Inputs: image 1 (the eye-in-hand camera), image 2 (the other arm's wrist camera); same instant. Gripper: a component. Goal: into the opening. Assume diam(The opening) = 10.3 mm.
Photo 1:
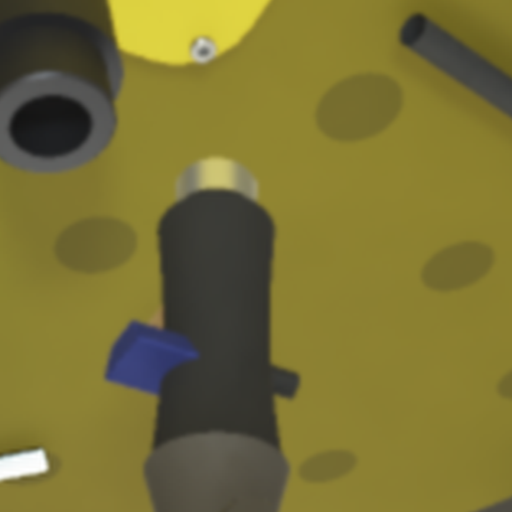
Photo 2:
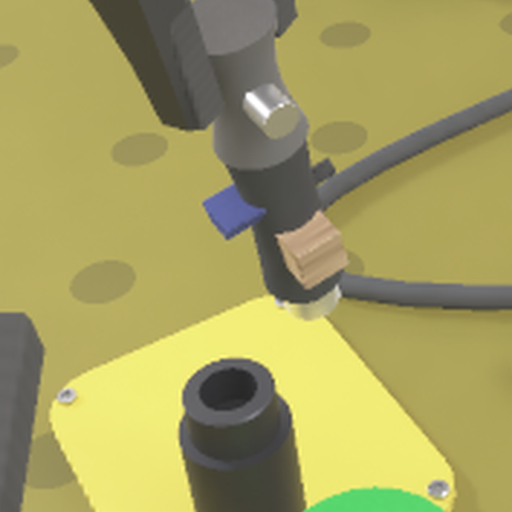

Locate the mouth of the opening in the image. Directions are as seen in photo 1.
(50, 127)
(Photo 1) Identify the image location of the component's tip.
(216, 185)
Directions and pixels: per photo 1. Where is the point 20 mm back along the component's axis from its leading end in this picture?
(216, 312)
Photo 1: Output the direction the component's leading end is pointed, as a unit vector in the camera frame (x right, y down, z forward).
[0.00, -0.82, 0.57]
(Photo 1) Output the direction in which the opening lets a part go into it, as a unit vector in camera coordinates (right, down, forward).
[-0.18, -0.81, 0.56]
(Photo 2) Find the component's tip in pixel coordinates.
(312, 299)
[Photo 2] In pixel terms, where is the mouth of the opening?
(228, 389)
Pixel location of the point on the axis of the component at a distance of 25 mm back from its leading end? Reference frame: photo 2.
(282, 204)
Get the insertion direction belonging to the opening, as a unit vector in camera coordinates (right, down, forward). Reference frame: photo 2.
[0.08, 0.83, 0.55]
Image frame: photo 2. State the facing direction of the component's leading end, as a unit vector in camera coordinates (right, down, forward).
[0.17, 0.73, 0.67]
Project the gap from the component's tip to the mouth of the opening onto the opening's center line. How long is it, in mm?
7.3 mm
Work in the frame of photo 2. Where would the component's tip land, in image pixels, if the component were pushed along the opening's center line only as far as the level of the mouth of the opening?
(316, 329)
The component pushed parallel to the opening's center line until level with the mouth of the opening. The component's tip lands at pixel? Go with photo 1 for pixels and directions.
(205, 145)
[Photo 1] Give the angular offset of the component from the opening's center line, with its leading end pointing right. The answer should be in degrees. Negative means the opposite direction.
10
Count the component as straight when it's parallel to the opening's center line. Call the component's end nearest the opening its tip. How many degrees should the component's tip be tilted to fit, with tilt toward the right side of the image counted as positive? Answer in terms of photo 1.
-10°
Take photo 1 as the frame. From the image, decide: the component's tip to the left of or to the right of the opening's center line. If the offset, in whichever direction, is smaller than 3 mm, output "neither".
Right
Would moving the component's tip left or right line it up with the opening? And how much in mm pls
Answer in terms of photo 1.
18.5 mm left
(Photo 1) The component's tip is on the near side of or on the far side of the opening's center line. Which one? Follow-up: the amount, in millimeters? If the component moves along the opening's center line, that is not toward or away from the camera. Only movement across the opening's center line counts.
8.2 mm to the far side
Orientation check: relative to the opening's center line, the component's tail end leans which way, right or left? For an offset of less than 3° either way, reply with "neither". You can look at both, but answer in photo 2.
Left
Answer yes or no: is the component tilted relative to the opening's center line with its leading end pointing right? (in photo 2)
Yes
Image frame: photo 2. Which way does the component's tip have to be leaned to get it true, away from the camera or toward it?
Toward
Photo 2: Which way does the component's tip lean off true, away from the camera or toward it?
Away
